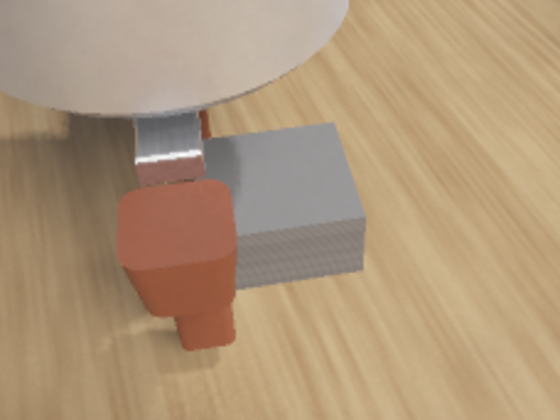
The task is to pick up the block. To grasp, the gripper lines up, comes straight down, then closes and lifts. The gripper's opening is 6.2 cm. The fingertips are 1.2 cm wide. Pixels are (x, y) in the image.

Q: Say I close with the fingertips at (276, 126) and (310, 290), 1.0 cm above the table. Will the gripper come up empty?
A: No.
